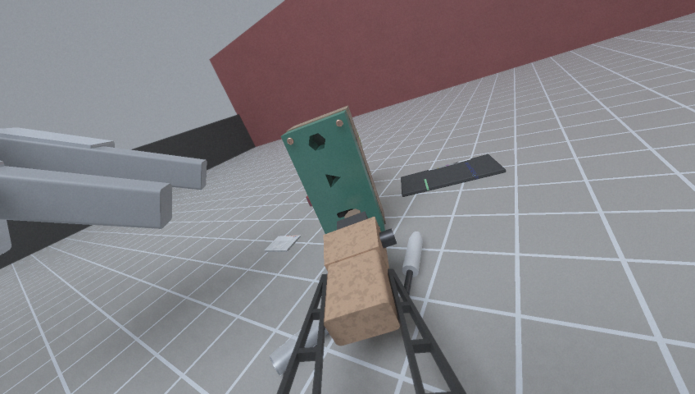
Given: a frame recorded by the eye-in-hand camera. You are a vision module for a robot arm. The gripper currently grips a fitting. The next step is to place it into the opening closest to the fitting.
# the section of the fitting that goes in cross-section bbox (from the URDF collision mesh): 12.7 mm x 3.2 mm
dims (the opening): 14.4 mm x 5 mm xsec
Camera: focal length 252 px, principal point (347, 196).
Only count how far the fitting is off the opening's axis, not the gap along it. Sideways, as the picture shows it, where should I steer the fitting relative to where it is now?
Further left

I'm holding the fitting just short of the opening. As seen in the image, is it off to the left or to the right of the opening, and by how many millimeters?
To the right, 5.1 mm

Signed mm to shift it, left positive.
5.1 mm

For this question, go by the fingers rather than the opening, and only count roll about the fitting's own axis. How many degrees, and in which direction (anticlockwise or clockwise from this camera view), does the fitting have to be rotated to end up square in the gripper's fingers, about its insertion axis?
17°, clockwise

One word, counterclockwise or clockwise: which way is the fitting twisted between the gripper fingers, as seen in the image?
counterclockwise

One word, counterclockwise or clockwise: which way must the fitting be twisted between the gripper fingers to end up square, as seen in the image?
clockwise

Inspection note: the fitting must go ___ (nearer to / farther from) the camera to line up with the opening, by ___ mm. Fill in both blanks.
Farther from, 4.5 mm

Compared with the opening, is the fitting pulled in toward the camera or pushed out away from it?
Pulled in

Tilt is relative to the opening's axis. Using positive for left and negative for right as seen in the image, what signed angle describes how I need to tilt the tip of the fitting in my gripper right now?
-4°

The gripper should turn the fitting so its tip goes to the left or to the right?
So the tip goes to the right.
